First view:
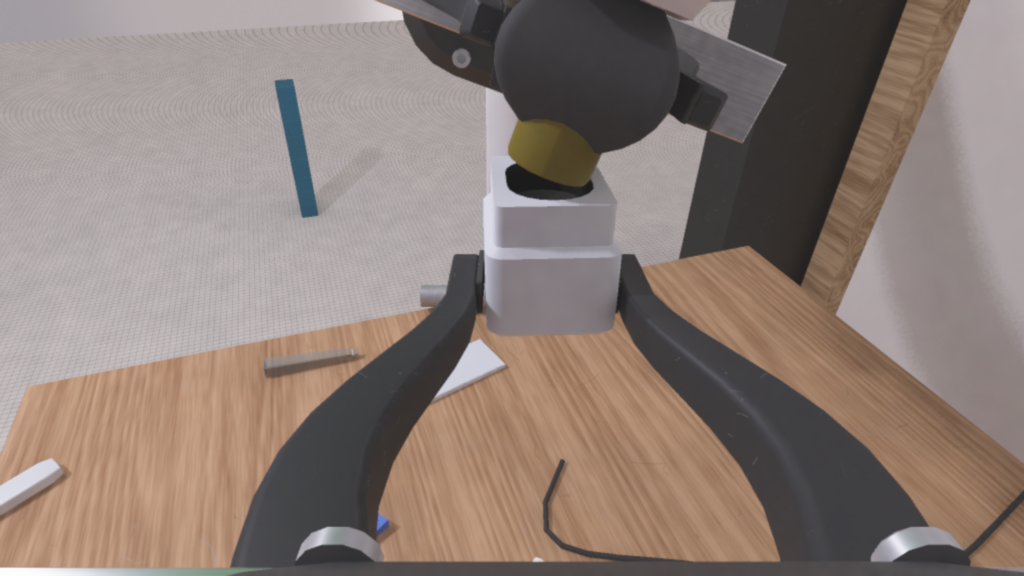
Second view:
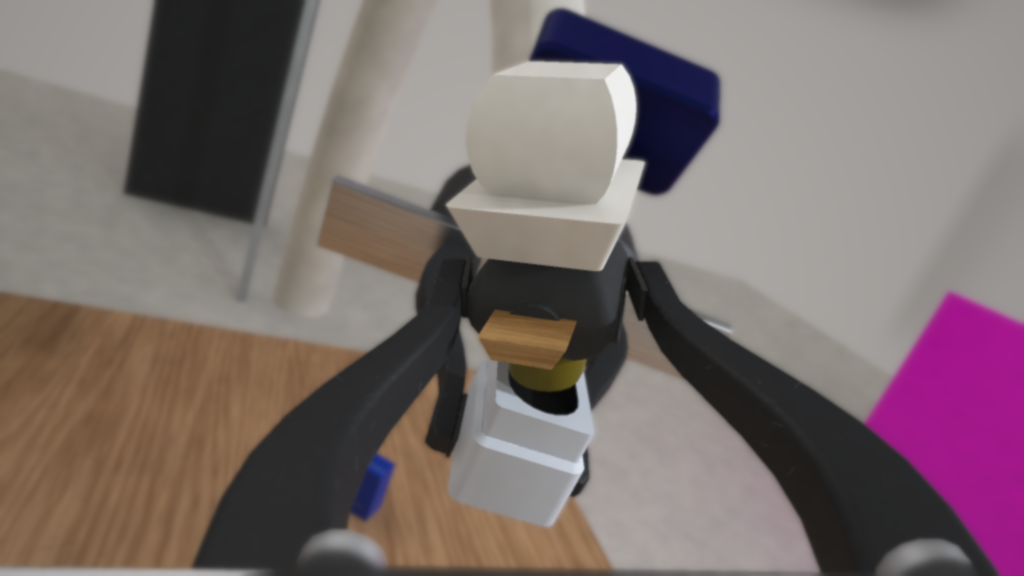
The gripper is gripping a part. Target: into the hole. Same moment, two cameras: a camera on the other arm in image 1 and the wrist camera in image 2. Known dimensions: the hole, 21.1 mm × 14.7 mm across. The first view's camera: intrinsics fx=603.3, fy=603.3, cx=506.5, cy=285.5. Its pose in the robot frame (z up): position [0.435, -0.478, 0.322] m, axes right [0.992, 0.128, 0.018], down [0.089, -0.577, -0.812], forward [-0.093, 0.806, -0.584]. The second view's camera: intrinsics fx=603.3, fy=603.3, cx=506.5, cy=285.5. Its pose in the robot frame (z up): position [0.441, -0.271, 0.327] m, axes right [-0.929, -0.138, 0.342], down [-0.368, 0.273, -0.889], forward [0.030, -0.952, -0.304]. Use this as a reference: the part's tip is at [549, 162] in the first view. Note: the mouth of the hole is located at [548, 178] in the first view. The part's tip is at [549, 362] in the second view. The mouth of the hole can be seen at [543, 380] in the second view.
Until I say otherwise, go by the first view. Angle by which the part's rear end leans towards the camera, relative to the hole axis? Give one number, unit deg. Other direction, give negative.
-3
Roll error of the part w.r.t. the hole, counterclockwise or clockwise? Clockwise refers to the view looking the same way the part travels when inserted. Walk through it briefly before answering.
Across its tip, its midline runs from [512, 146] to [587, 179]
Matched to the hole, that would run from [511, 149] to [586, 176]
So it's rolled about 15° clockwise
Answer: clockwise
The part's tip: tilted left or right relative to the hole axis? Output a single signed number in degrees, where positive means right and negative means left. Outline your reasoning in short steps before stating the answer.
Tip at [549, 162]
20 mm back along its center line: [599, 43]
If it were straight, that would be at [554, 35]
The difference has a component of 45.2 px right
At about 6.58 px/mm, that's 45.2 / 6.58 = 6.9 mm
Its rear end leans asin(6.9 / 20) = 20° that way, so its tip points left
Answer: -20
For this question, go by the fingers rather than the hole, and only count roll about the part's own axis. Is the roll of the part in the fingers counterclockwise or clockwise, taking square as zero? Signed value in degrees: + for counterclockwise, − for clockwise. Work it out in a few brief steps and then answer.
Across its tip, its midline runs from [512, 146] to [587, 179]
Square in the fingers, that would run from [511, 149] to [586, 176]
So it's rolled about 15° clockwise
Answer: -15
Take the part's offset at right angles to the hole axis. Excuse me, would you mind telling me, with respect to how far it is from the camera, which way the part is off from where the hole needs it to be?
Too near the camera
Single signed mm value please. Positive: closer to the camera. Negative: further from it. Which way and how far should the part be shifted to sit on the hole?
-1.7
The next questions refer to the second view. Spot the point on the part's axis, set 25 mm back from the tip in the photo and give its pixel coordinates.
[554, 245]
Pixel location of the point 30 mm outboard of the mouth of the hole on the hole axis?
[606, 249]
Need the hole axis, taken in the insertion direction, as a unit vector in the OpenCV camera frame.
[-0.35, 0.84, 0.41]
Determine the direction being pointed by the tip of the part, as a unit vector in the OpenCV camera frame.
[-0.01, 0.90, 0.43]
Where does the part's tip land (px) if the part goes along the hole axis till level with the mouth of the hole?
[542, 375]
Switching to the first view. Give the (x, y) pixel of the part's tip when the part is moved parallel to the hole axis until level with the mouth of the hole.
[549, 181]
